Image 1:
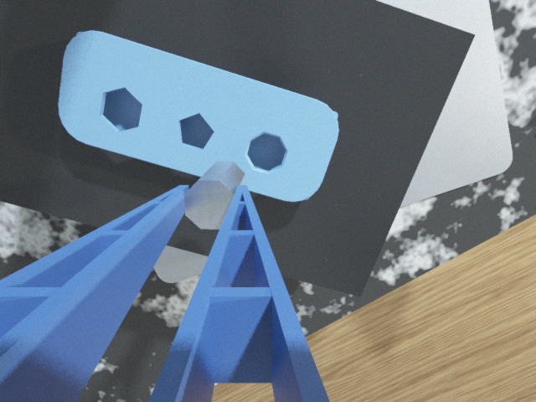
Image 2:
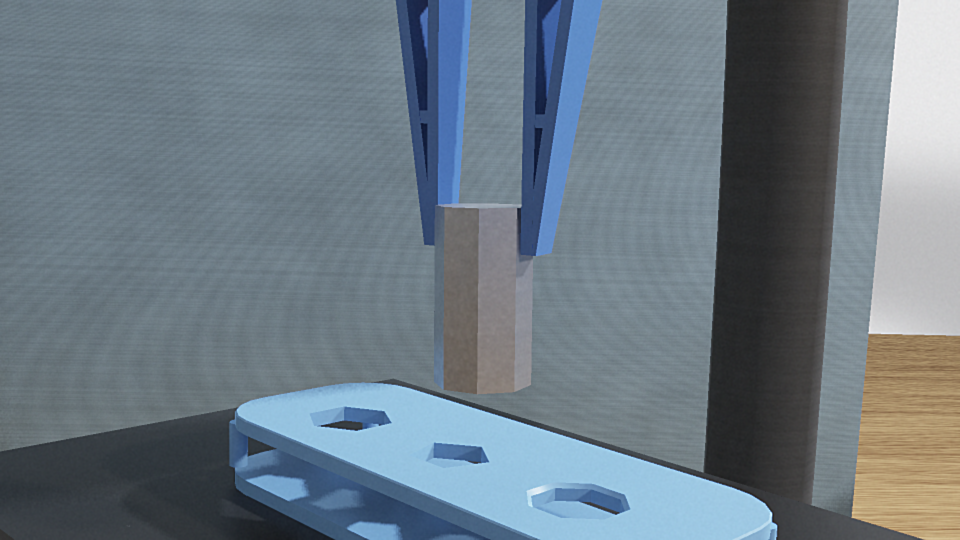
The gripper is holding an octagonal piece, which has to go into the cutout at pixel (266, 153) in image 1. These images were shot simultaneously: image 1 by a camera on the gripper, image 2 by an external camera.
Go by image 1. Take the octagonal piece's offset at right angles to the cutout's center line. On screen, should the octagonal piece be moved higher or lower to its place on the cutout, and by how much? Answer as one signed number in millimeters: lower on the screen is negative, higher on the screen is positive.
+9.4 mm
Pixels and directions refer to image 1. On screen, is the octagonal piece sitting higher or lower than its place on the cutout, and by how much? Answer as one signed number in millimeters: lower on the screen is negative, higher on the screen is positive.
-9.4 mm
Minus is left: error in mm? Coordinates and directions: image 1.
-20.0 mm
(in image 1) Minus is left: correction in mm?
20.0 mm
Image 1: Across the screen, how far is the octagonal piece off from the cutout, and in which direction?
20.0 mm to the left
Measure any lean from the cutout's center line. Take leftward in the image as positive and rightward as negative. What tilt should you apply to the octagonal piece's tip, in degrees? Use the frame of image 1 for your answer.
2.2°
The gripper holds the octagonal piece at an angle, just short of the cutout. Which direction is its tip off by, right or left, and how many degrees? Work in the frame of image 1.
Right, 2.2 degrees
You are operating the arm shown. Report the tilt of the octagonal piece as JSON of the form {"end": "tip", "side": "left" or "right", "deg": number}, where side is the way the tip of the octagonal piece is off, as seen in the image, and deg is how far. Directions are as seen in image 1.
{"end": "tip", "side": "right", "deg": 2.2}
